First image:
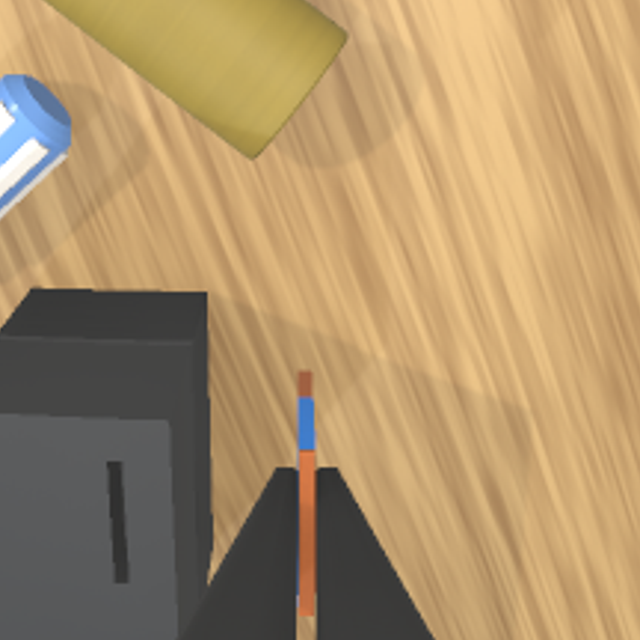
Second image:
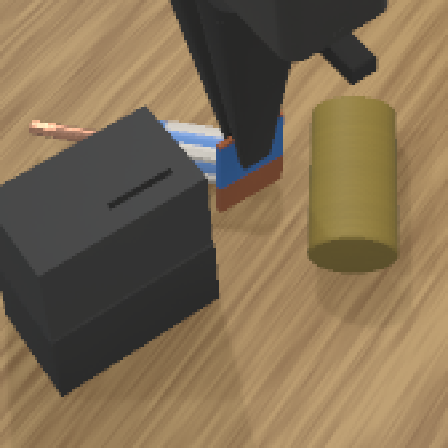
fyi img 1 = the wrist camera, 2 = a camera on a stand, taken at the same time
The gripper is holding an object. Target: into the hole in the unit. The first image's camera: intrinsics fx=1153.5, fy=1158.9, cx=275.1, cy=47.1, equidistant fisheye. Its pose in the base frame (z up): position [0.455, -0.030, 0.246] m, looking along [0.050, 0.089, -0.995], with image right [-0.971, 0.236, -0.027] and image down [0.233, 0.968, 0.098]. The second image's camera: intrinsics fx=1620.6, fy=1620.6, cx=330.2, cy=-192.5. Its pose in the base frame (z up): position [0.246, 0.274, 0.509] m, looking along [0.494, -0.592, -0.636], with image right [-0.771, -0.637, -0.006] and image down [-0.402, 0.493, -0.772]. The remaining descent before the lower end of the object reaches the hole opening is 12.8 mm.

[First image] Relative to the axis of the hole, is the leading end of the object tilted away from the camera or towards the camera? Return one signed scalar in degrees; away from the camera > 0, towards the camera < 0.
2.6
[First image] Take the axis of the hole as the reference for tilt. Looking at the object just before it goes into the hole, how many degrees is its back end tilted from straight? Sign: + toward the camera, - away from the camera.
+2.6°
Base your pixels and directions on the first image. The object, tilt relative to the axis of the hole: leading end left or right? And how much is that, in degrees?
left, 0.3°
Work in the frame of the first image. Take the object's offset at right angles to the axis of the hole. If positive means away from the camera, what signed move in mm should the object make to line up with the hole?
+27.9 mm
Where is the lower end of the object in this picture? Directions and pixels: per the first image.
[304, 442]
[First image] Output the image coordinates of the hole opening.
[118, 523]
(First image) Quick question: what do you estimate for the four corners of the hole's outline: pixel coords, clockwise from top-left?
[106, 460], [122, 461], [129, 583], [114, 582]
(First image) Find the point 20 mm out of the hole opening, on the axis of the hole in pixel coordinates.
[99, 584]
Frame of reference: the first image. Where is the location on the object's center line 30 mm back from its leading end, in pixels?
[306, 531]
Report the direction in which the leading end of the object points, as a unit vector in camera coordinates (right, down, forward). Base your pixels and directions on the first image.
[0.01, -0.06, 1.00]
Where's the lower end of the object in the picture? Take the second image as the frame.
[249, 193]
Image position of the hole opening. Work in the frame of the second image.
[140, 188]
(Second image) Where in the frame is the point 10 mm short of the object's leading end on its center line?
[249, 173]
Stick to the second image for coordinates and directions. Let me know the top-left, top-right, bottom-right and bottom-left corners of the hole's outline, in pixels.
[106, 204], [169, 167], [173, 173], [110, 209]
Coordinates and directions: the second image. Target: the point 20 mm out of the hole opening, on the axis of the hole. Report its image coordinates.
[135, 150]
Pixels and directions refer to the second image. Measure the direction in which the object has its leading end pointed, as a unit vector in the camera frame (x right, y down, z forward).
[-0.04, 0.78, 0.62]
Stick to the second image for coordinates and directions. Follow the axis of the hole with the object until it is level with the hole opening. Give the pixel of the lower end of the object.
[250, 218]
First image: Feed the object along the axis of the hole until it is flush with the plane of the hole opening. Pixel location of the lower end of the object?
[304, 410]
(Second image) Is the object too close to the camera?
Yes.
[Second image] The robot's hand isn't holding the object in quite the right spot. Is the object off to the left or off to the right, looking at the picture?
It's off to the right.
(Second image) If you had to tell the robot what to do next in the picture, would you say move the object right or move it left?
I'd say move it left.
